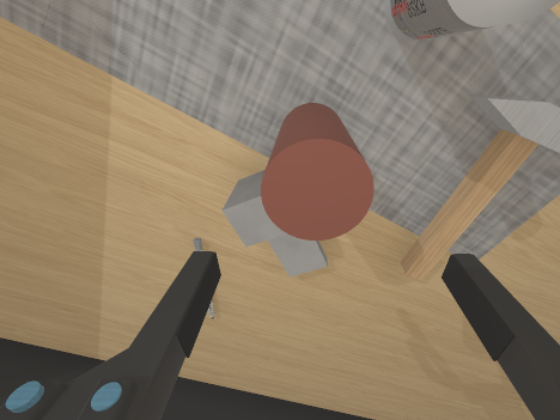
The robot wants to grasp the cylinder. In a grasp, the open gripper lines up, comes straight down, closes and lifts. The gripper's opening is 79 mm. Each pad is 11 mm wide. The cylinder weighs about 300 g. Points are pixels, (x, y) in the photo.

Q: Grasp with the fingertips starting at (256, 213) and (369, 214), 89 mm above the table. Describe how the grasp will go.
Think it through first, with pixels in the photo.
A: Way in: clear.
The fingers overlap it by 28 mm from their tips.
They only catch its edge, so the first finger pushes it aside.
Answer: A finger catches its edge, and pushes it aside.
